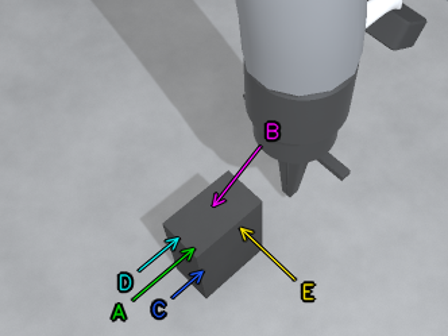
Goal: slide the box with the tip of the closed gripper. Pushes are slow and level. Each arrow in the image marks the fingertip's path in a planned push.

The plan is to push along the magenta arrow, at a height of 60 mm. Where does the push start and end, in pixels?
From (260, 146) to (213, 205)

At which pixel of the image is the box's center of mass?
(216, 237)

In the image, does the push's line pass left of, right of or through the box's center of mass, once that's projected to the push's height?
Left of it

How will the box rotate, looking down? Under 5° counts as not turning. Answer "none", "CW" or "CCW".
CCW
